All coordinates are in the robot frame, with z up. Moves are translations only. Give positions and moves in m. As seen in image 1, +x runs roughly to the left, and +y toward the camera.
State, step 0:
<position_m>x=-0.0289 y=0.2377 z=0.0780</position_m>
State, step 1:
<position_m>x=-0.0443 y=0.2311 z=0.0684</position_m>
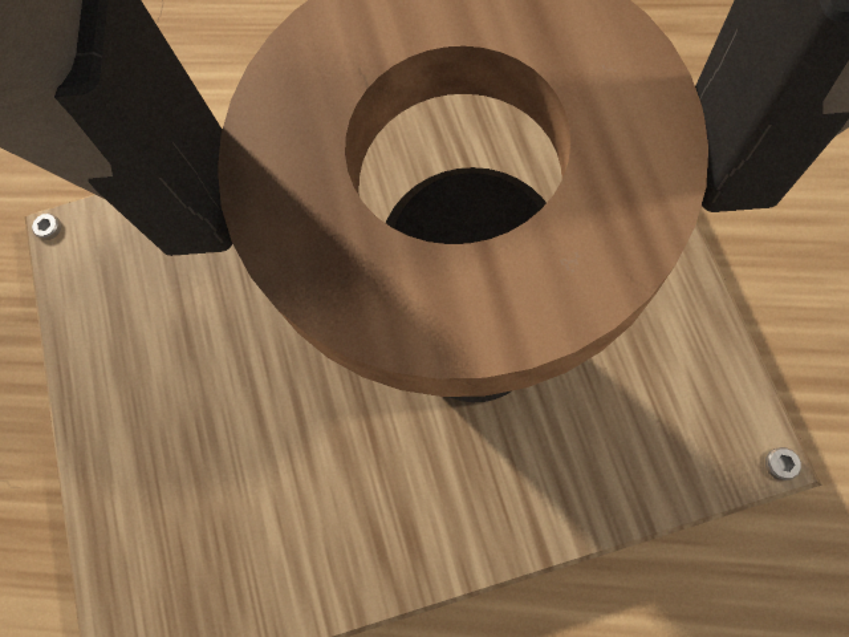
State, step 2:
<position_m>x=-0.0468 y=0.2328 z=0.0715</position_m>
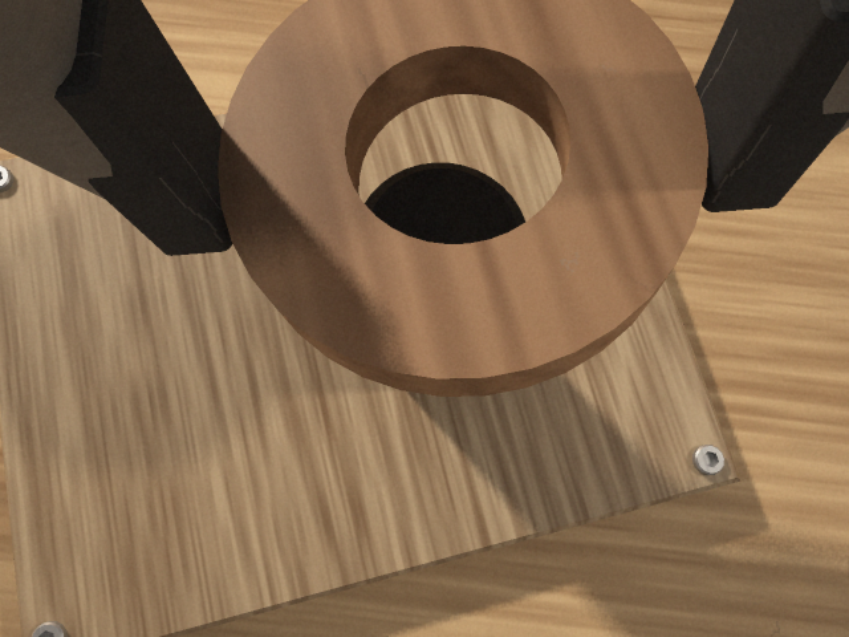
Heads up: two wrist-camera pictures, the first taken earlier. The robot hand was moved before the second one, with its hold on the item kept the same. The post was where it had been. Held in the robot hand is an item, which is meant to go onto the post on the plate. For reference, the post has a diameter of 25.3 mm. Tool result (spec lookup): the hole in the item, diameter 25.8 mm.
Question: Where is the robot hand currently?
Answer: x=-0.0468 y=0.2328 z=0.0715
